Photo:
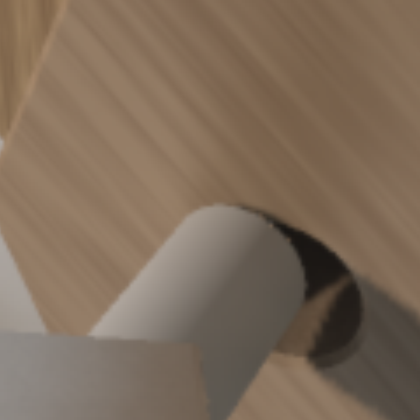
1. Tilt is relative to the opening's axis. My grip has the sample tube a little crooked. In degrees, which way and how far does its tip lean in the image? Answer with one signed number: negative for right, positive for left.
-5°
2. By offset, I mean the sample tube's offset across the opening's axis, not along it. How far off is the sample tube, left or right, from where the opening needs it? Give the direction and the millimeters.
4.7 mm left
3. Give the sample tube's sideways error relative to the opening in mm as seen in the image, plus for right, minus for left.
-4.7 mm
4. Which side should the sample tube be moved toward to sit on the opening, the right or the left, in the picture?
right
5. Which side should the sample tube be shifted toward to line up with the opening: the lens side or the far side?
the far side
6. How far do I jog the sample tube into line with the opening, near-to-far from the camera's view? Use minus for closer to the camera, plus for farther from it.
+2.3 mm
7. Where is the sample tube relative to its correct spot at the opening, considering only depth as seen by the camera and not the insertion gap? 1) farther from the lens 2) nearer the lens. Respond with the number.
2
